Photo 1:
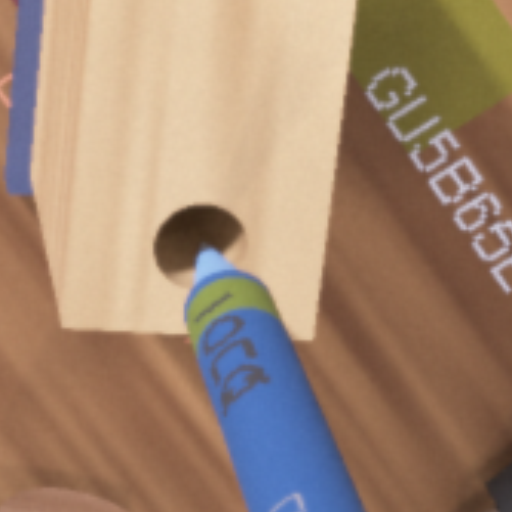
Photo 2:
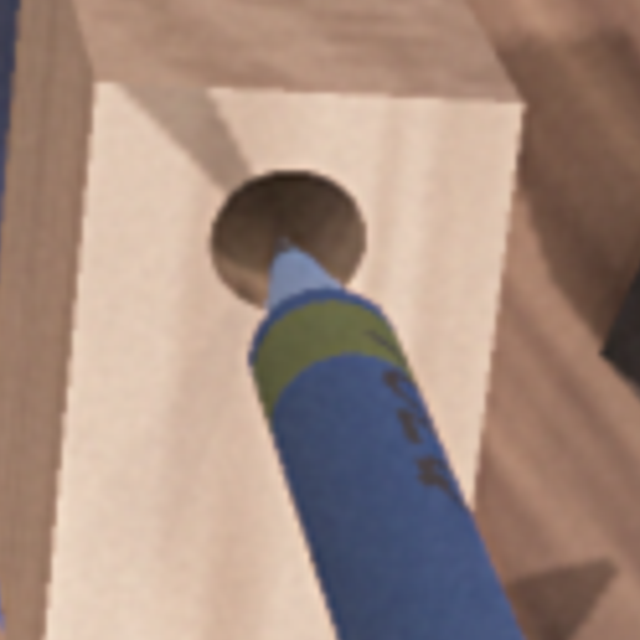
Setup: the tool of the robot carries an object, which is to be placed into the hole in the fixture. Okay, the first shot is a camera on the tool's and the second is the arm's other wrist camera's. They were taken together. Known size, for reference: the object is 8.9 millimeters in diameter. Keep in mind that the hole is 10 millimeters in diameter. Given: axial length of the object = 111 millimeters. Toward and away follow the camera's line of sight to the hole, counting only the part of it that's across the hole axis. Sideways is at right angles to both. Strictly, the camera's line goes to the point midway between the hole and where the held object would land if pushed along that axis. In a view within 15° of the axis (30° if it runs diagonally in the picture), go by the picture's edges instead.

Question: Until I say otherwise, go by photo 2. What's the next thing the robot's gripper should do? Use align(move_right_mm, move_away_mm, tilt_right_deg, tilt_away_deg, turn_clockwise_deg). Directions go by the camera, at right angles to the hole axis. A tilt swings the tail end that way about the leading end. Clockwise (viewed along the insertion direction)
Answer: align(0.4, 0.0, 0, 0, 0)
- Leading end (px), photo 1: (204, 246)
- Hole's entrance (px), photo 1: (200, 247)
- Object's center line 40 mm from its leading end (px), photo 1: (280, 445)
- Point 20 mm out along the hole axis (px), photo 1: (234, 337)
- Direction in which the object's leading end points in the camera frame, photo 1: [0.01, -0.27, 0.96]
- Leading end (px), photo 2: (282, 244)
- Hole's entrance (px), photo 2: (288, 241)
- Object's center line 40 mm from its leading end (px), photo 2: (410, 588)
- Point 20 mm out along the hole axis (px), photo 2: (346, 396)
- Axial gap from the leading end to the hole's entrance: 0.2 mm
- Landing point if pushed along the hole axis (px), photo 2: (282, 243)
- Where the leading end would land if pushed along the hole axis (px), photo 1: (203, 246)
